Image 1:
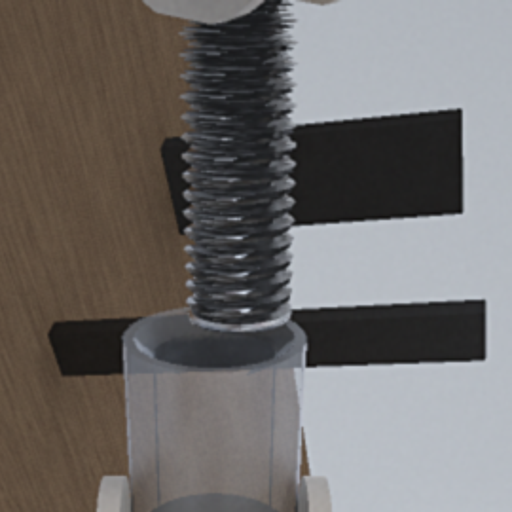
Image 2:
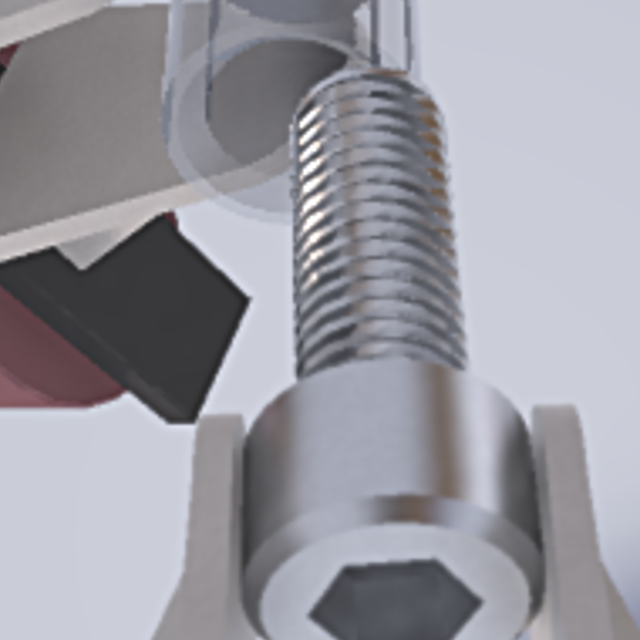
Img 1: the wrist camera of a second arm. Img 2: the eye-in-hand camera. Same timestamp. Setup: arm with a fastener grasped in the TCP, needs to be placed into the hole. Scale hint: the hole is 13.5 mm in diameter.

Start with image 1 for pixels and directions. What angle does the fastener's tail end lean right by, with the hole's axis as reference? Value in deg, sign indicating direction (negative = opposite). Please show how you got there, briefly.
Tip at (239,317)
20 mm back along its center line: (238,127)
If it were straight, that would be at (241,128)
The difference has a component of 3.2 px left
At about 9.76 px/mm, that's 3.2 / 9.76 = 0.3 mm
Its tail end leans asin(0.3 / 20) = 1° that way, so its tip points right
Final answer: -1
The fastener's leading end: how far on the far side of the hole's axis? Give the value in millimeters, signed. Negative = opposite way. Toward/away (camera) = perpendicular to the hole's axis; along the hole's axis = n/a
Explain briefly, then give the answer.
Image 1: tip at (239,317), hole at (214,336)
Image 2: tip at (367,125), hole at (293,128)
Let g be the gap along the axis, d the offset away from image 1's camera, and s the offset to the right in image 1
s ≈ 2.7 mm
In image 1 it looks 2.1 mm out along the axis: 0.93 g + 0.36 d = 2.1
In image 2 it looks 5.7 mm across the axis (right is positive): 0.81 d + 0.59 s = 5.7
Solving: g = 0.3 mm, d = 5.1 mm
Final answer: +5.1
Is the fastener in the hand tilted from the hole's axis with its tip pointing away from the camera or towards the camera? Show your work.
If it were straight, the fastener would be seen about 70° from end-on
It's seen about 72° from end-on
Its tail end leans 72 - 70 = 2° away from the camera, so its tip points towards the camera
Final answer: Towards
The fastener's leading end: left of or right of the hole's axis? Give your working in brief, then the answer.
Tip at (239,317), hole at (214,336)
Gap along the axis ≈ 0.4 mm
Pushed straight in, it lands at (239,320)
Its miss has a component of 24.8 px right
Scale that way ≈ 9.03 px/mm
Offset = 24.8 / 9.03 = 2.7 mm
Final answer: Right
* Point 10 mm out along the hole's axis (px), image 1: (214,244)
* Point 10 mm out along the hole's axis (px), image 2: (291,219)
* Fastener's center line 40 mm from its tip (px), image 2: (391,536)
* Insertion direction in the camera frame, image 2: [-0.02, -0.80, 0.60]
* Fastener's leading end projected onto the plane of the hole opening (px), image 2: (367,122)
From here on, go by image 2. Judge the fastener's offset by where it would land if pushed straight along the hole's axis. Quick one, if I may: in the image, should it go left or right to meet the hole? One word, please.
left
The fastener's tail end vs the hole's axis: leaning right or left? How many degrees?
Right, 1°
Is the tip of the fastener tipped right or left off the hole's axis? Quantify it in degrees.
Left, 1°
